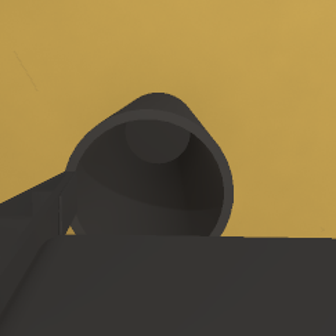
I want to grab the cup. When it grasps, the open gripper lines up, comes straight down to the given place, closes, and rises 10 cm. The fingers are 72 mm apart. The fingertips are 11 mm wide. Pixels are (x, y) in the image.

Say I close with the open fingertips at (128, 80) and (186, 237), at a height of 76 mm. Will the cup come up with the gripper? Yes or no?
Yes
